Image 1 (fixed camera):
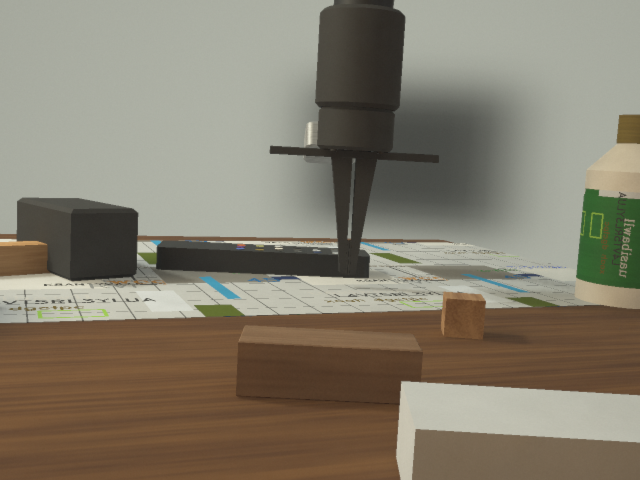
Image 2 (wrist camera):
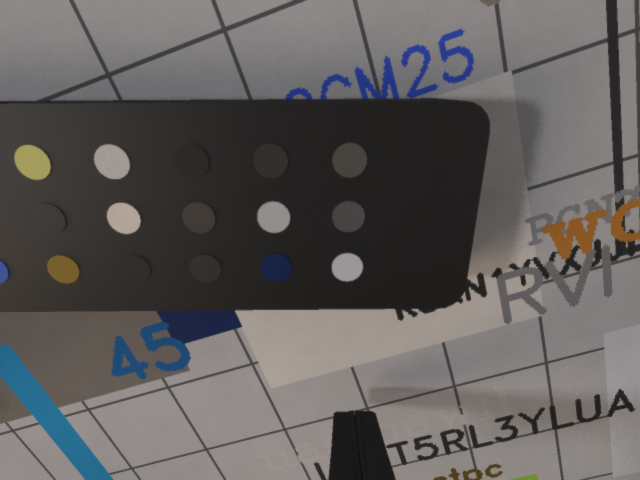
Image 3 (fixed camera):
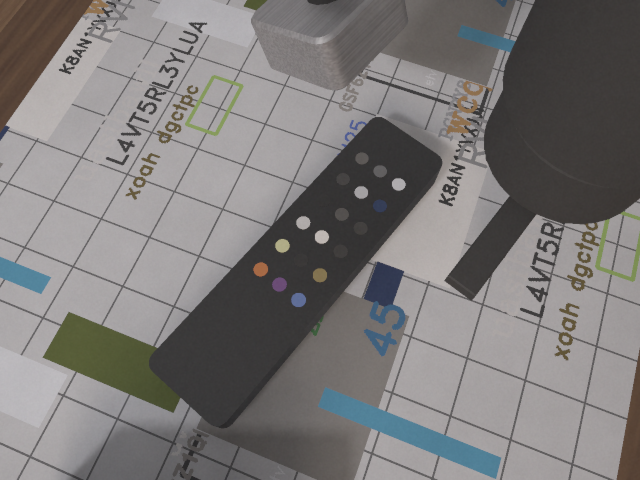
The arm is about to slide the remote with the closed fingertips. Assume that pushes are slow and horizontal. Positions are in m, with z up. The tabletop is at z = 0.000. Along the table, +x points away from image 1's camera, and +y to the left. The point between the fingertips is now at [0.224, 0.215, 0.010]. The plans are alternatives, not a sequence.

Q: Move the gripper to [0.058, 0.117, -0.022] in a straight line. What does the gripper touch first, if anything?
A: The table

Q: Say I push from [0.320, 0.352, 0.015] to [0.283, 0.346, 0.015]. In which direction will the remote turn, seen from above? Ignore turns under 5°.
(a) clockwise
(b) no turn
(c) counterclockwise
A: c

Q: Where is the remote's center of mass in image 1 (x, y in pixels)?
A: [264, 259]

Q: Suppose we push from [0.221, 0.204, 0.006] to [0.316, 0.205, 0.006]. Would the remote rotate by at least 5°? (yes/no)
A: yes

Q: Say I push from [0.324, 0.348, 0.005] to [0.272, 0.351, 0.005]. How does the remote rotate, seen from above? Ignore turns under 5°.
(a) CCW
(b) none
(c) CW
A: a

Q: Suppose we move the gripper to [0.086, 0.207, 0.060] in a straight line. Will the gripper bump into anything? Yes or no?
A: No

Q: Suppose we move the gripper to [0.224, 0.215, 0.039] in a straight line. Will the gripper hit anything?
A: No

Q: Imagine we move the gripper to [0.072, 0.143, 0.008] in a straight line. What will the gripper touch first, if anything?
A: The cube

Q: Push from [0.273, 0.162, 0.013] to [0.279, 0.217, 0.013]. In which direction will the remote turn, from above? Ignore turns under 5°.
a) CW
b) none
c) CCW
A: b

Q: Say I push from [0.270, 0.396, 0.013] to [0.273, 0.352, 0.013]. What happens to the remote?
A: It slides along with almost no turn.

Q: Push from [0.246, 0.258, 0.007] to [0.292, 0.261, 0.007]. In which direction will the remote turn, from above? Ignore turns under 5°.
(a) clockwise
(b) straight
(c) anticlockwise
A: c

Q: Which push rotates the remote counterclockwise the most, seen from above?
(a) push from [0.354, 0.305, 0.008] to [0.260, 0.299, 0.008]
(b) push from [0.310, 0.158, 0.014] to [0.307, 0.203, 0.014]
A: (a)

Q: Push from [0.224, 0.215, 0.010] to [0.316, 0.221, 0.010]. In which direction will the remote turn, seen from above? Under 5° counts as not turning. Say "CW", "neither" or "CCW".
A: CCW

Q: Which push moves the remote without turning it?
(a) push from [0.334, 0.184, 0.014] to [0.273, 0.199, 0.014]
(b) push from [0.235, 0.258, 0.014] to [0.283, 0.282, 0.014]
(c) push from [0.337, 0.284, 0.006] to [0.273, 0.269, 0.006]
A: (b)

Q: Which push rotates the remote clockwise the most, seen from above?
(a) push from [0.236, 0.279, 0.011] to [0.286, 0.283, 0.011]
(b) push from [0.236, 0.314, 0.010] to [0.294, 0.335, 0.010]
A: (b)
